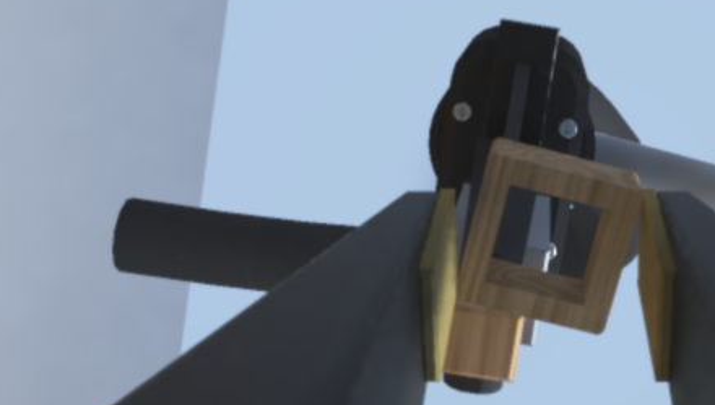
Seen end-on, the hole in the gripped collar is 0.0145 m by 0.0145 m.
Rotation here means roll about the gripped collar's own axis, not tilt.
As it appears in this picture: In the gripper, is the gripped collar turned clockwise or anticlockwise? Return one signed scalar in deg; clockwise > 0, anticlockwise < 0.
14.6
